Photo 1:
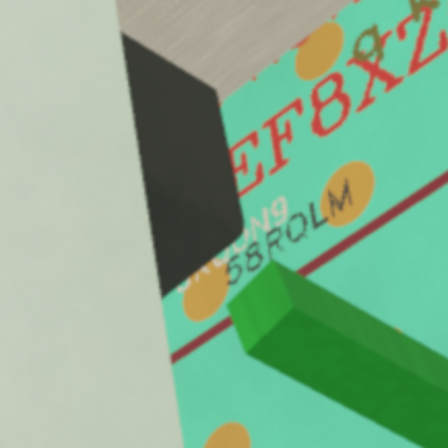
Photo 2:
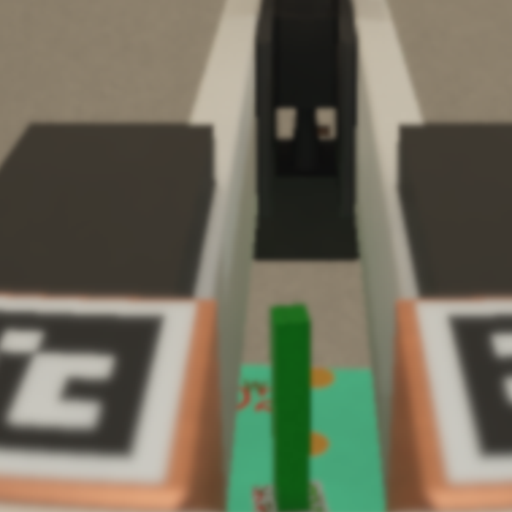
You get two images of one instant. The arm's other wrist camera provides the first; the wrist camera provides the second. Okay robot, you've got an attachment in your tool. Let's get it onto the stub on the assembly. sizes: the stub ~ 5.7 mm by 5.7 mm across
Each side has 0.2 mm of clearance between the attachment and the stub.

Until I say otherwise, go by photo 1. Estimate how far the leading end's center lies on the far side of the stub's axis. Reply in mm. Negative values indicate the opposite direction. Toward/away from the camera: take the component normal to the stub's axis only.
-0.5
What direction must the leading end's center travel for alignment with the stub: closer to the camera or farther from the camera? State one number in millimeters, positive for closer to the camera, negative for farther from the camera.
-0.5
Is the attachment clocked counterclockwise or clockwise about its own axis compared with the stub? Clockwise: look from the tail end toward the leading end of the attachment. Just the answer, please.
Clockwise
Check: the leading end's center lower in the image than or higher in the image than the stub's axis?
Higher
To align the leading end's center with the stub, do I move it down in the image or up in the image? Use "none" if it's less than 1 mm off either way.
Down
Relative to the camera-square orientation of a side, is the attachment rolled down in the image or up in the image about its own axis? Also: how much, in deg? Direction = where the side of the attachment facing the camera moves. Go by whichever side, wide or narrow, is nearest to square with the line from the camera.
Down, 36°
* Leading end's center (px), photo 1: [161, 213]
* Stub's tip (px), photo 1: [259, 305]
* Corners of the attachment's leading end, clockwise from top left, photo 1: [85, 196], [217, 83], [250, 234], [103, 349]
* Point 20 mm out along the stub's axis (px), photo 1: [67, 200]
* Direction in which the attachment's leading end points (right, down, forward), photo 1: [0.80, 0.48, 0.37]
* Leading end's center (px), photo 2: [305, 238]
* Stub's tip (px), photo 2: [290, 313]
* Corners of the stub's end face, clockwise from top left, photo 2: [269, 306], [305, 303], [311, 321], [274, 324]
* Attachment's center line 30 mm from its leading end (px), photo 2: [306, 46]
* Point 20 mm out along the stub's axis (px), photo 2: [289, 195]
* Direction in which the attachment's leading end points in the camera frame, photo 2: [0.00, 0.96, 0.29]
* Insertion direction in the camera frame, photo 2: [0.00, 0.96, 0.29]
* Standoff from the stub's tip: 12.4 mm
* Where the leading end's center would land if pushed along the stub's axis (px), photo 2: [305, 309]
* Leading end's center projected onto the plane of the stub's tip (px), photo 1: [277, 278]
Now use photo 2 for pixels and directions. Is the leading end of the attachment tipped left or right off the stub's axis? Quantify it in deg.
0°
